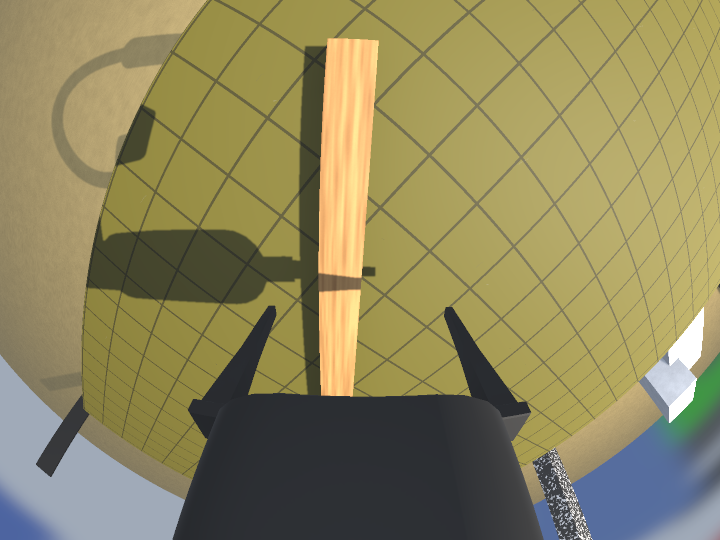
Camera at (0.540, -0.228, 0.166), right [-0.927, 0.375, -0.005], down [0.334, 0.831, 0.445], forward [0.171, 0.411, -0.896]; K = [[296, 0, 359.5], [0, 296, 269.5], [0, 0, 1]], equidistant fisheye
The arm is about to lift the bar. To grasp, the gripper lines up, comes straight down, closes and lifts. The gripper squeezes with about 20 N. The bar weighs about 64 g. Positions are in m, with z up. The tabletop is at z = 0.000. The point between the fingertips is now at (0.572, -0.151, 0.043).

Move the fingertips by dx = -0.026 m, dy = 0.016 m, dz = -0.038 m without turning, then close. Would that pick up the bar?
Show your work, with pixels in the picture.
Open fingertips: (339, 282) and (473, 283)
Their height above the table: 0.005 m
Way in: a finger hits the bar at (333, 295).
Answer: No.

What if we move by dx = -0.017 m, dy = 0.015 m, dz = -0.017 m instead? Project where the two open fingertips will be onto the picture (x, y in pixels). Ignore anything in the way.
(322, 304) and (470, 304)

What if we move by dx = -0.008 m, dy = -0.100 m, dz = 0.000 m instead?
(194, 122) and (394, 107)

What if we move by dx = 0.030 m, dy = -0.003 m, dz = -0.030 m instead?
(246, 293) and (384, 295)
